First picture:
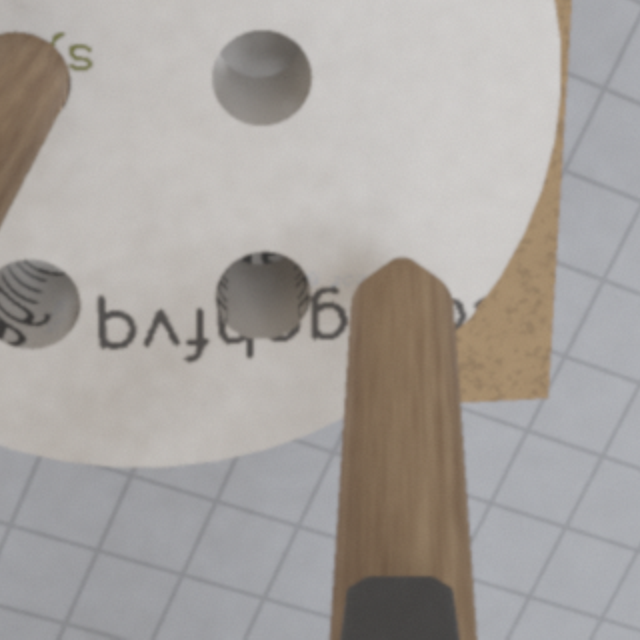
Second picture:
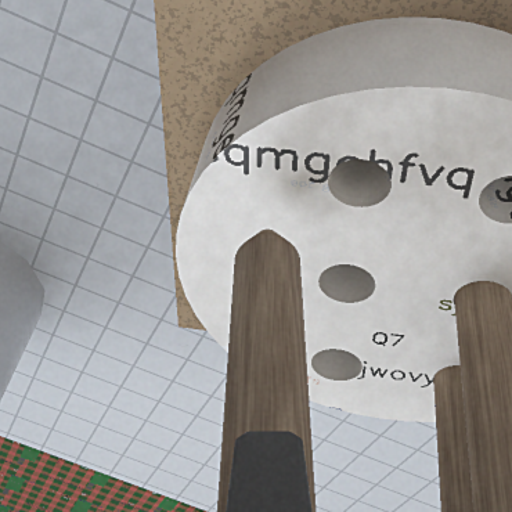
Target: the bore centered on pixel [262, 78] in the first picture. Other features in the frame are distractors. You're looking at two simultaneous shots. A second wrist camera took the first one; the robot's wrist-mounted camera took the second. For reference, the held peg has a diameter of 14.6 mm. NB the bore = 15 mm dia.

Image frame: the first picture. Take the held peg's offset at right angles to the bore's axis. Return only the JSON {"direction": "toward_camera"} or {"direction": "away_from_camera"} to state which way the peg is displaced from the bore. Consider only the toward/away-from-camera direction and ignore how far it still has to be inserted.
{"direction": "away_from_camera"}
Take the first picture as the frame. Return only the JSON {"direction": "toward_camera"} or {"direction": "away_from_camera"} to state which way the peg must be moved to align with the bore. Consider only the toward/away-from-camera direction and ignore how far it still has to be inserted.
{"direction": "toward_camera"}
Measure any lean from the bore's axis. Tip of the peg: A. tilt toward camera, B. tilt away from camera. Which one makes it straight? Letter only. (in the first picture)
B
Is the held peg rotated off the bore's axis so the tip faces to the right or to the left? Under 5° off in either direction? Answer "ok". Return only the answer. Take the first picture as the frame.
Right
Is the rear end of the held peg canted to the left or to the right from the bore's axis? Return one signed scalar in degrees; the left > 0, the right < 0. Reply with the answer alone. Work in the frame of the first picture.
9.5
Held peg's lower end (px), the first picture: (402, 272)
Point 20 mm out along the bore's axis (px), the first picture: (265, 118)
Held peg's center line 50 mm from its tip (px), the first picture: (403, 549)
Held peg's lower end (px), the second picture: (267, 238)
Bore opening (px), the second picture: (346, 283)
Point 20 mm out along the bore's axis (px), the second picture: (342, 348)
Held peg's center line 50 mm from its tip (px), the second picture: (266, 414)
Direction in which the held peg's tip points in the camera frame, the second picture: [0.00, -0.41, 0.91]
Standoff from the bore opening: 12.4 mm
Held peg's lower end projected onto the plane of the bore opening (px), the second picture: (274, 202)
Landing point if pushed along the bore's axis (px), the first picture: (391, 238)
